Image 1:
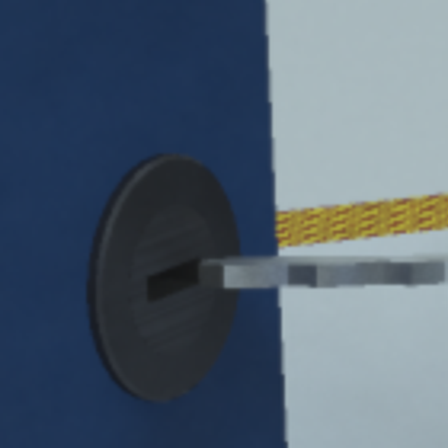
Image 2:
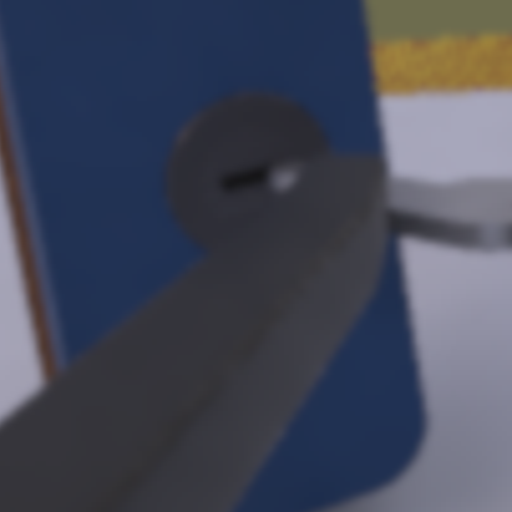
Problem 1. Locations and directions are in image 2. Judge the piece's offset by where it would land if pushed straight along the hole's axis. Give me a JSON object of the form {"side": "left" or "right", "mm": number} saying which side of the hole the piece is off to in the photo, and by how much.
{"side": "right", "mm": 3.6}
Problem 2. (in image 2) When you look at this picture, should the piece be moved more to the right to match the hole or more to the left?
left
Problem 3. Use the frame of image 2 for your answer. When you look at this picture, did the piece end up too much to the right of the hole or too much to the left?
right
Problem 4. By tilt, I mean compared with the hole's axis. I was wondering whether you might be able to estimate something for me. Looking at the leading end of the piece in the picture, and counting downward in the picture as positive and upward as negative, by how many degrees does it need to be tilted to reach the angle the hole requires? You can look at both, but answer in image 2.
-3°
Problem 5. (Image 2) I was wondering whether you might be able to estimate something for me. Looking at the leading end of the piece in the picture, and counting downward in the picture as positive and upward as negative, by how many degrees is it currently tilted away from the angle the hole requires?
+3°
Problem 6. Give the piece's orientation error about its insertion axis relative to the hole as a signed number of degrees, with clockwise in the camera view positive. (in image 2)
8°
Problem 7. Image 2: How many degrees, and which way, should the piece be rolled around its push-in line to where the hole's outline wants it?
8° counterclockwise.
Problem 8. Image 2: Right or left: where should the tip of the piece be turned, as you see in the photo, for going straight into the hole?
right
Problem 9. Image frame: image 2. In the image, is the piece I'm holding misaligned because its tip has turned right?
No
